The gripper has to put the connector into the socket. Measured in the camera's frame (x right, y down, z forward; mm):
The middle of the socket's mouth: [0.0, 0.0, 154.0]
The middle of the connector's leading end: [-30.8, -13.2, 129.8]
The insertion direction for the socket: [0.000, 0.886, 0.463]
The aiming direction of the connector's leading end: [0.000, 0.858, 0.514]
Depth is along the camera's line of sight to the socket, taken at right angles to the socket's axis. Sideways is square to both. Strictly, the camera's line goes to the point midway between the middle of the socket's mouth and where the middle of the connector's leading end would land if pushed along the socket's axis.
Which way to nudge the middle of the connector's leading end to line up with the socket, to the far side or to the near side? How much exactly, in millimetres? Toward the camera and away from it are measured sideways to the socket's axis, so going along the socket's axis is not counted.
far side, 11.6 mm
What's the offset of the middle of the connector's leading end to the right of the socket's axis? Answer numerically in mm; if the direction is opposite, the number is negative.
-32.4
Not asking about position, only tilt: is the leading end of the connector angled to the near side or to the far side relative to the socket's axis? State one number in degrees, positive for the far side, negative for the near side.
3
